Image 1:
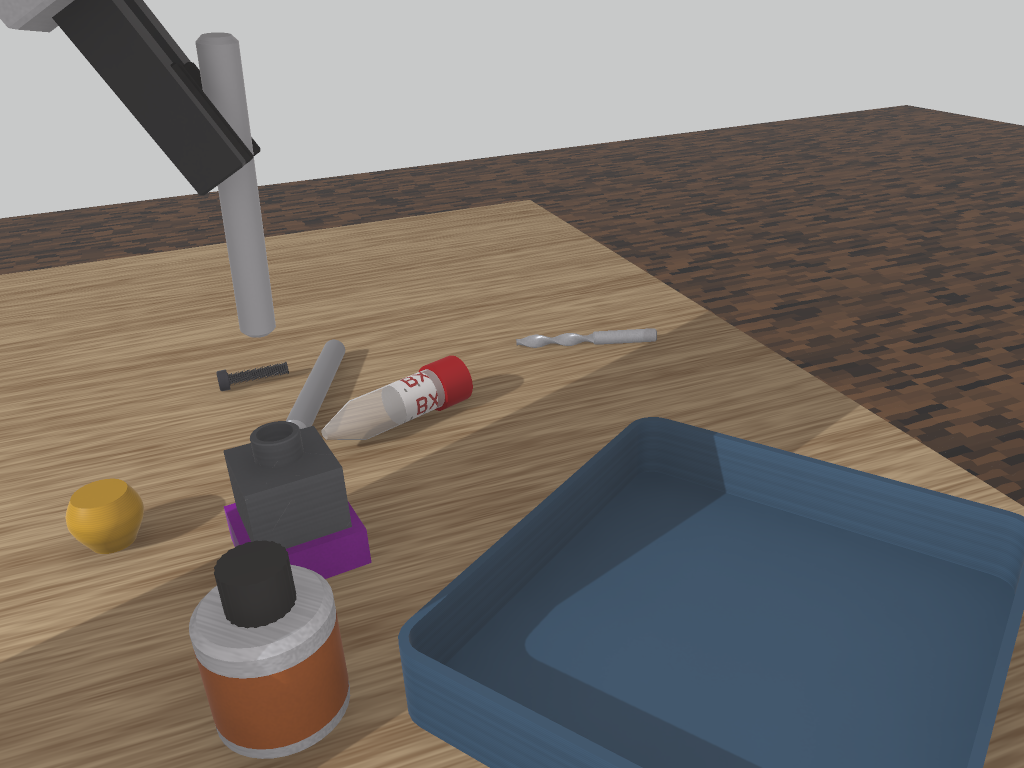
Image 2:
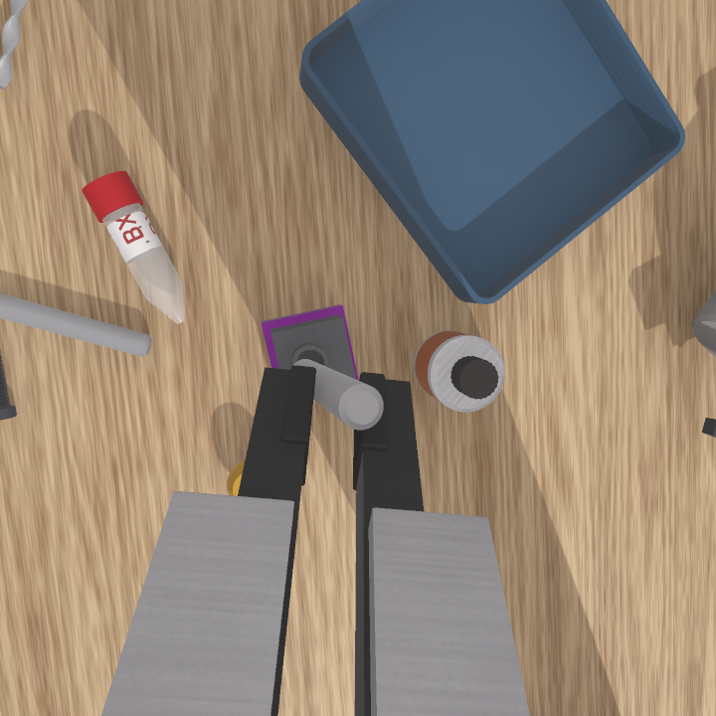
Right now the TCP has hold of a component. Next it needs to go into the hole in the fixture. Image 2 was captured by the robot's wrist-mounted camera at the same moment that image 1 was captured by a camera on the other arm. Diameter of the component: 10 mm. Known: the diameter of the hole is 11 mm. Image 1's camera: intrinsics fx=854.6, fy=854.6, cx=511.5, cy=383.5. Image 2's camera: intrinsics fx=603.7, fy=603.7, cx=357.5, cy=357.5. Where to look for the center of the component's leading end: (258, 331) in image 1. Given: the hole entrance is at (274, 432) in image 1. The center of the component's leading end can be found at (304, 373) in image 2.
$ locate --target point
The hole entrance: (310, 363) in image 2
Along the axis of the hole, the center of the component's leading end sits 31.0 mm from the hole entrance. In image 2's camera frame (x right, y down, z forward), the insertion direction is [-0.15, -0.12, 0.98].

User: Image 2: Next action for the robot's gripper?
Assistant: Tilt the component's back end 6 degrees to the left and 3 degrees toward the bottom of the picture, pivoting on its tip. Move the component 4 mm to the right and 1 mm toward the bottom of the picture. Then slide it straight in.
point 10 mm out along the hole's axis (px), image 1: (268, 402)
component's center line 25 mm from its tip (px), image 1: (247, 250)
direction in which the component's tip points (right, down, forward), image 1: [-0.03, 0.86, 0.52]
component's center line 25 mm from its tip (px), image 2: (317, 380)
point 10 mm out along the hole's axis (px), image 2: (312, 367)
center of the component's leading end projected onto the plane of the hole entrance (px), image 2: (299, 361)
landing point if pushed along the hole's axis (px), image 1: (276, 425)

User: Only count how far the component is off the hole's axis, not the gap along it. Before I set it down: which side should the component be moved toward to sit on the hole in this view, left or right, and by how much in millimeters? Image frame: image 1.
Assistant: Left, 1 millimeter
